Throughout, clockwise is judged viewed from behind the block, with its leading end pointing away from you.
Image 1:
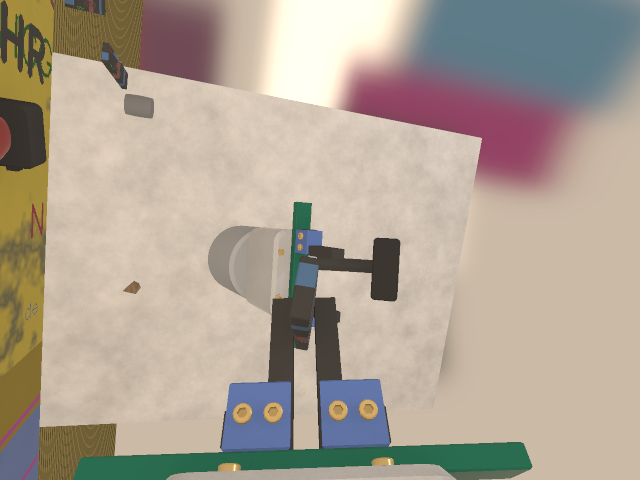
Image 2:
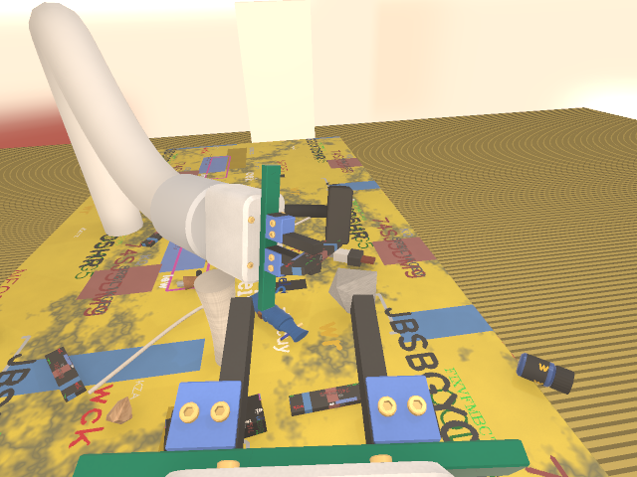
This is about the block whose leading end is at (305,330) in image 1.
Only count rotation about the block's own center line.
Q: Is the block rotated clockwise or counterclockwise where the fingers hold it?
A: Clockwise

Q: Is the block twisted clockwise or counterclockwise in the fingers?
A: Clockwise
